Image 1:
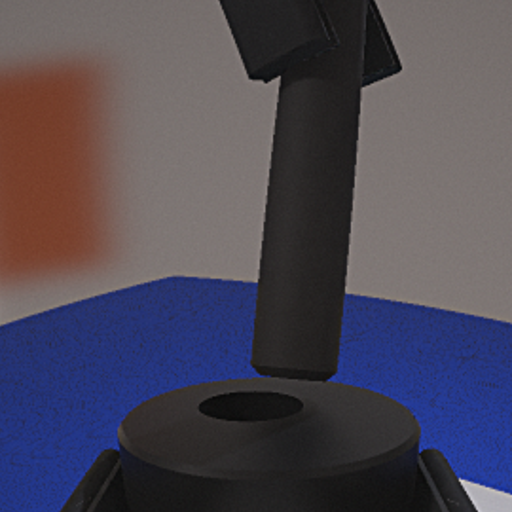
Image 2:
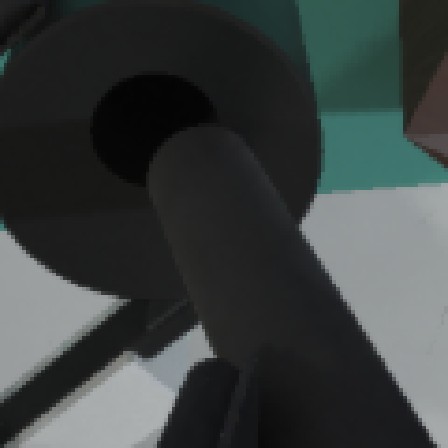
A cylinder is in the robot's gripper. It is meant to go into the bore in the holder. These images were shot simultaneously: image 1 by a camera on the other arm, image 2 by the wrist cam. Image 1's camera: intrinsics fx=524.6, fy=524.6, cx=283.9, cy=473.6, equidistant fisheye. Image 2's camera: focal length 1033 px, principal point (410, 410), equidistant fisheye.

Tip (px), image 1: (292, 378)
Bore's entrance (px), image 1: (250, 404)
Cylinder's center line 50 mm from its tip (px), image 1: (315, 144)
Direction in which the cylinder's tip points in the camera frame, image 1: [-0.09, 0.97, 0.21]
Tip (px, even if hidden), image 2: (199, 170)
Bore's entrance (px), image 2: (154, 131)
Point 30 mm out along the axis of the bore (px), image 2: (145, 229)
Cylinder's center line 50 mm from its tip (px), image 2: (284, 339)
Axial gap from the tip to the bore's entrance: 5.0 mm
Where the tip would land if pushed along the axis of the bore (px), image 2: (199, 156)
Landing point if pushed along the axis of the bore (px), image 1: (292, 401)
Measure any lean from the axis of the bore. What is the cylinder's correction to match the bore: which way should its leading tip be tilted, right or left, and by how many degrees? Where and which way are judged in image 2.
Right, 11.9 degrees
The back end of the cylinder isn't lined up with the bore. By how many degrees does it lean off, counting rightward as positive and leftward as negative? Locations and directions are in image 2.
+11.9°
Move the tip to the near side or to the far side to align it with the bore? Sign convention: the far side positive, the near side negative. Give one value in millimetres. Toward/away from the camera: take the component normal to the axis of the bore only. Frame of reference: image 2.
-4.3
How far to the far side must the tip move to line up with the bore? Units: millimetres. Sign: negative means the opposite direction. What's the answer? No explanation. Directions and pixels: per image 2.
-4.3
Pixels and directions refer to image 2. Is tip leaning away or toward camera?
away
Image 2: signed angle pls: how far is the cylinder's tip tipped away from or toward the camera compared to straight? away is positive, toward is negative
+5.0°
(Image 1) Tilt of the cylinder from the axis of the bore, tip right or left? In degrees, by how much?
Left, 5.4 degrees
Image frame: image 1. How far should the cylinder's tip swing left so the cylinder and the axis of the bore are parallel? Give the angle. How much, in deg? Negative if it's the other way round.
-5.4
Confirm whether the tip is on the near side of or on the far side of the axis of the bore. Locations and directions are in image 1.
Far side
